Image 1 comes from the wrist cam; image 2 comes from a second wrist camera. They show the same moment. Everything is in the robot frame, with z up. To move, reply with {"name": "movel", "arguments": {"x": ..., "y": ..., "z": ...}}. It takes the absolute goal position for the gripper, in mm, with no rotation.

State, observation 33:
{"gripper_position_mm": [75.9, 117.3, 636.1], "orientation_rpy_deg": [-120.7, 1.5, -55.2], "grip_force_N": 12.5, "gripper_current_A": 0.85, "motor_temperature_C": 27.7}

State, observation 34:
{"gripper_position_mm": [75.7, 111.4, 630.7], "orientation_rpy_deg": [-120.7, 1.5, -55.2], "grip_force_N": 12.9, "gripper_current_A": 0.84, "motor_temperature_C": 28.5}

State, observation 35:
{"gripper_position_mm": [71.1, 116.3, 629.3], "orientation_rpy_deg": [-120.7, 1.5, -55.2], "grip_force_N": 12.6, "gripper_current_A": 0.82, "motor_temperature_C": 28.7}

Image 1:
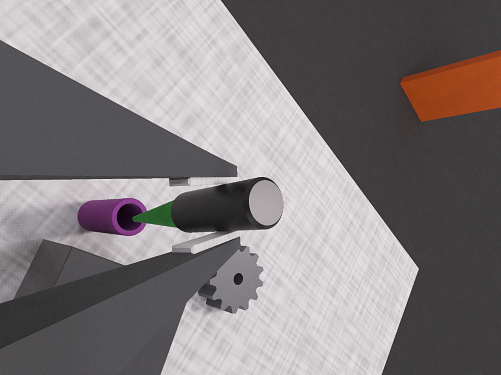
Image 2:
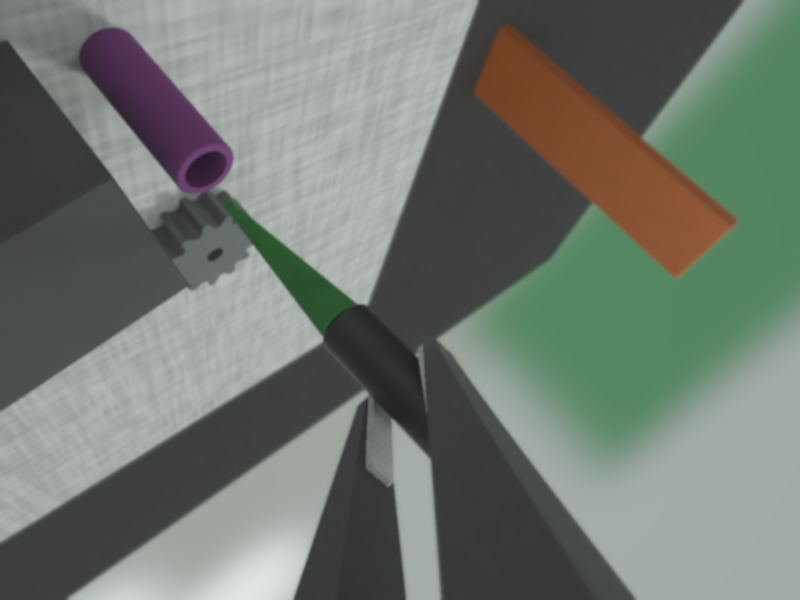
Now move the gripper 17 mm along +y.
{"name": "movel", "arguments": {"x": 71.1, "y": 133.3, "z": 629.3}}
